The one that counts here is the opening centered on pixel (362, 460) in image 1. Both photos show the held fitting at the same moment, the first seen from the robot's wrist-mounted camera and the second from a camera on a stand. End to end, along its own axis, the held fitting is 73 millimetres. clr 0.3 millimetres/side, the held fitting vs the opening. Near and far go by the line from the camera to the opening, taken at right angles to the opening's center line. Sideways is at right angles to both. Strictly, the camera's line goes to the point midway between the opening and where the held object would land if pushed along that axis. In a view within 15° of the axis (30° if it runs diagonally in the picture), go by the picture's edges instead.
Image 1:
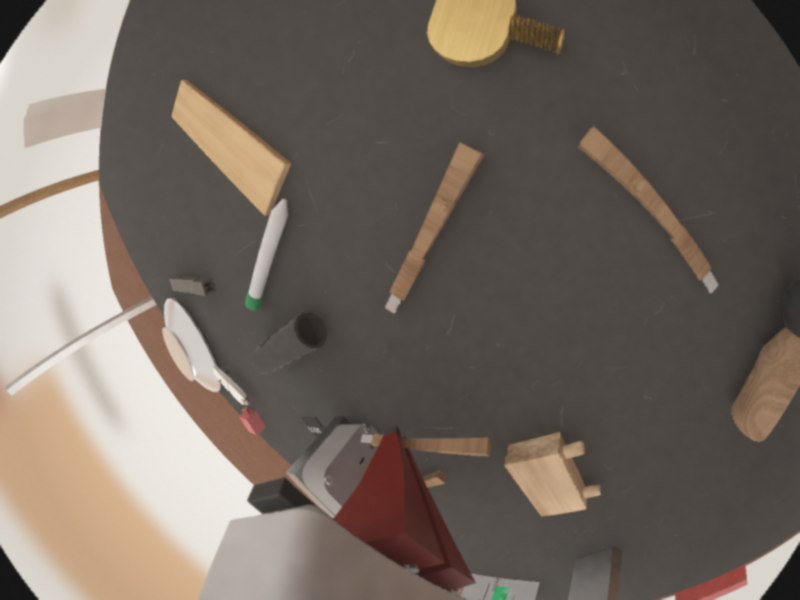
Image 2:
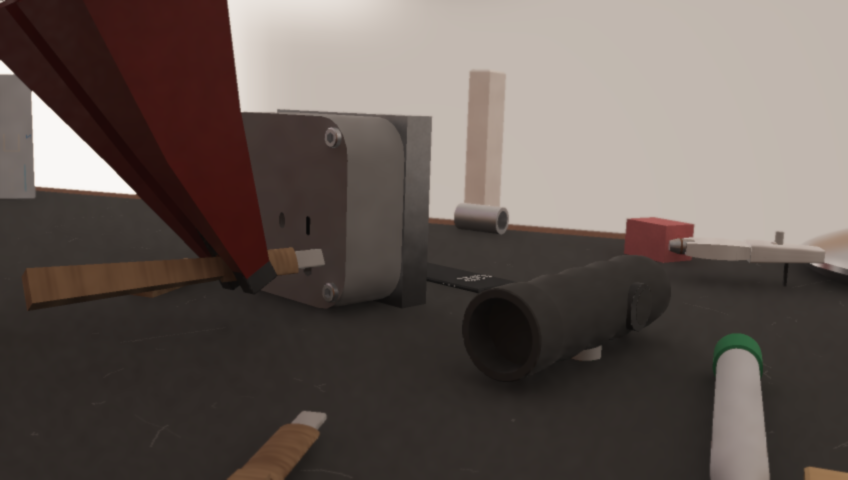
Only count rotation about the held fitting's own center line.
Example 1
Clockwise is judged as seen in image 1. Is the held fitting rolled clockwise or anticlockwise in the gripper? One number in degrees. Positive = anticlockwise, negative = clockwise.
25
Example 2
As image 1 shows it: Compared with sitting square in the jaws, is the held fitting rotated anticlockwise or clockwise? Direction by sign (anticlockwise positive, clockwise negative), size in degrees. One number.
25
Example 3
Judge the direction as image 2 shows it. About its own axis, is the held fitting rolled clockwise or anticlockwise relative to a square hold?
Anticlockwise
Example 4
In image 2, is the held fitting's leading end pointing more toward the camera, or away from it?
Away
